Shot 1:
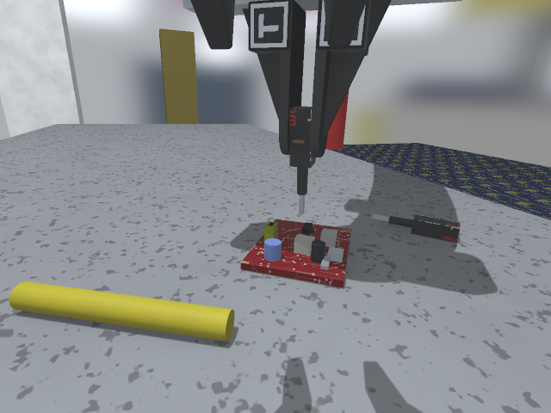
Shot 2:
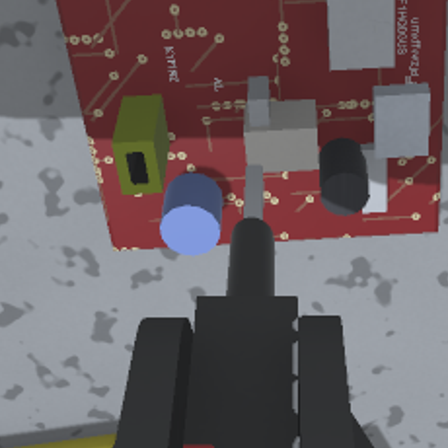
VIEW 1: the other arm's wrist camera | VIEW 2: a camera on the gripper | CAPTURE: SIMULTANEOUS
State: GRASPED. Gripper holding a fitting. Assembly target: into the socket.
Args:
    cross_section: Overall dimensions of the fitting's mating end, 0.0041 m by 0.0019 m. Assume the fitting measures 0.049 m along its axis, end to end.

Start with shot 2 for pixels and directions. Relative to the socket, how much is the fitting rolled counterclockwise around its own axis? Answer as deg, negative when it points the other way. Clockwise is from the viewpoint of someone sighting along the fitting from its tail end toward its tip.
-3
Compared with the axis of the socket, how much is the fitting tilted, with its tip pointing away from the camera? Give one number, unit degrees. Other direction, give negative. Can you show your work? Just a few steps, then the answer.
Tip at (255, 179)
30 mm back along its center line: (247, 373)
If it were straight, that would be at (248, 351)
The difference has a component of 22.9 px away from the camera
At about 8.01 px/mm, that's 22.9 / 8.01 = 2.9 mm
Its tail end leans asin(2.9 / 30) = 6° that way, so its tip points toward the camera
Answer: -6
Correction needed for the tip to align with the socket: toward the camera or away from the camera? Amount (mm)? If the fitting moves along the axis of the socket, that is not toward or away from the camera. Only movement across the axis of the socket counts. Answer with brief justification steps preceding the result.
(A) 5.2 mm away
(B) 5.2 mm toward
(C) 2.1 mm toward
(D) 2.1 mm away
Shot 2: tip at (255, 179), socket at (137, 168)
Shot 1: tip at (301, 213), socket at (271, 224)
Let g be the gap along the axis, d the offset away from shot 2's camera, and s the offset to the right in shot 2
s ≈ 13.7 mm
In shot 2 it looks -1.9 mm out along the axis: 0.53 g + 0.85 d - 0.09 s = -1.9
In shot 1 it looks 5.6 mm out along the axis: 0.92 g - 0.33 d - 0.19 s = 5.6
Solving: g = 7.1 mm, d = -5.2 mm
Answer: A
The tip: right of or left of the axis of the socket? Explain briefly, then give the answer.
Tip at (255, 179), socket at (137, 168)
Gap along the axis ≈ 7.1 mm
Pushed straight in, it lands at (256, 147)
Its miss has a component of 115.4 px right
Scale that way ≈ 8.39 px/mm
Offset = 115.4 / 8.39 = 13.8 mm
Answer: Right
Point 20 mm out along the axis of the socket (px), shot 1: (272, 185)
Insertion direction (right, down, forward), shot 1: [-0.03, 0.94, 0.33]
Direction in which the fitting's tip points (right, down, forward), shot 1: [0.01, 0.91, 0.41]
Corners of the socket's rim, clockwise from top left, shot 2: (125, 152), (143, 151), (149, 183), (131, 184)
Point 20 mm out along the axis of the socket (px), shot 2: (117, 266)
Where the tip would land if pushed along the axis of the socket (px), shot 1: (300, 226)
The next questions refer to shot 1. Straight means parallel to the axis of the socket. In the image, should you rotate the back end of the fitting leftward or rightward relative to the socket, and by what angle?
Rightward, 2°
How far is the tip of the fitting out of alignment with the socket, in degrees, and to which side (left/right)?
2 degrees, right
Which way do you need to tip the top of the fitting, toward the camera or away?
away
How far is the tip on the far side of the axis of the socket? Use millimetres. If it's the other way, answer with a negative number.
-1.6
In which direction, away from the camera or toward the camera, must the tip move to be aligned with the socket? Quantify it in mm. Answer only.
1.6 mm away
